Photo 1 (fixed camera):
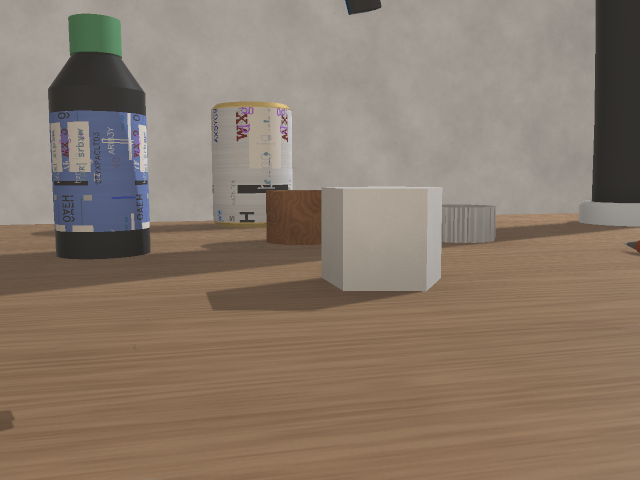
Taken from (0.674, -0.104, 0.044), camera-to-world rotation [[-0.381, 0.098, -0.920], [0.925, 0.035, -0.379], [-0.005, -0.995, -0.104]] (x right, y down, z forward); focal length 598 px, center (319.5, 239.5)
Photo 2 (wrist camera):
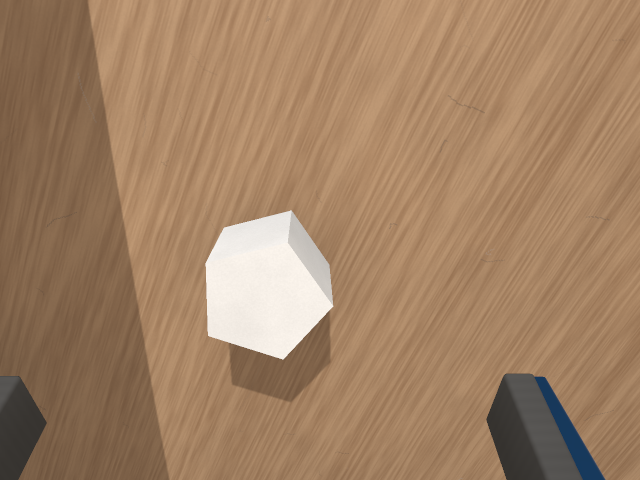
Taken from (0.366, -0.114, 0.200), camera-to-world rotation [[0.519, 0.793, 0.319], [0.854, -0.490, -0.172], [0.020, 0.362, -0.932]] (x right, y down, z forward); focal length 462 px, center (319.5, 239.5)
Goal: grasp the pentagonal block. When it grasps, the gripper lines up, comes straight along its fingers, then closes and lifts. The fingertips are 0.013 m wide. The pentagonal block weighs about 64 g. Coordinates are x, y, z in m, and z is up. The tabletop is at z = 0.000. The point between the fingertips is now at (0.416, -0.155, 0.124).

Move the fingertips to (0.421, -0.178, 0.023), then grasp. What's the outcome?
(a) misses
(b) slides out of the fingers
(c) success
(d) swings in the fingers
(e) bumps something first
c

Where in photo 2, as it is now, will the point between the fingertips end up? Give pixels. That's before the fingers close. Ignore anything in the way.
(249, 266)

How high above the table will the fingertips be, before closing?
0.023 m
